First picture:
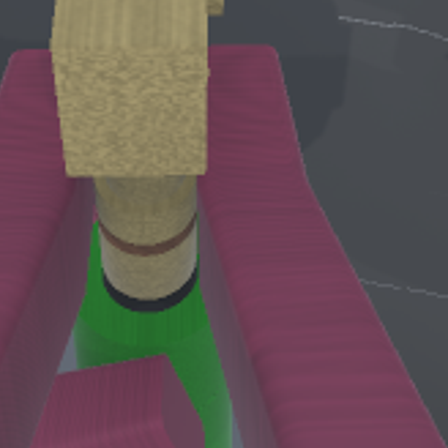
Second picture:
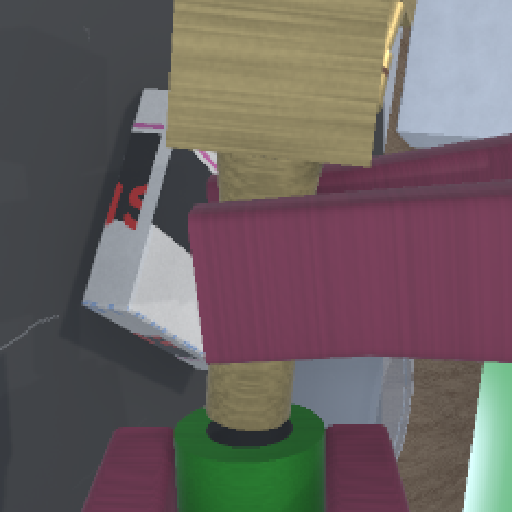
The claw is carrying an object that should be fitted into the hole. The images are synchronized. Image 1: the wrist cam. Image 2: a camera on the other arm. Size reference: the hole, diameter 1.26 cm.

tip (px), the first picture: (149, 256)

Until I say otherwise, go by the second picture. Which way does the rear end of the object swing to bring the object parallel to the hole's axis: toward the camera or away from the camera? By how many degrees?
0°

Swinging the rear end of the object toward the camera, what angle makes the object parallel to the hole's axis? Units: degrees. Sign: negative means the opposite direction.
0
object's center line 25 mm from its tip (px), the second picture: (262, 245)

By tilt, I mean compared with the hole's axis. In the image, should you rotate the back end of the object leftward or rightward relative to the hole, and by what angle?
Leftward, 6°
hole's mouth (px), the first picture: (150, 269)
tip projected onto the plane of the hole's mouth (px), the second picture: (247, 428)
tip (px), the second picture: (247, 413)
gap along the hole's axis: 2.4 mm
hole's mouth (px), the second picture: (249, 428)
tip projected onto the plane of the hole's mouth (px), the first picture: (150, 267)
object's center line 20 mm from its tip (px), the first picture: (145, 167)

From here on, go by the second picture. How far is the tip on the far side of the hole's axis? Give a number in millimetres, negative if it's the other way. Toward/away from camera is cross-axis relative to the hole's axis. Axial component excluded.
0.0
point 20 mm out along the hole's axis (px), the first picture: (144, 167)
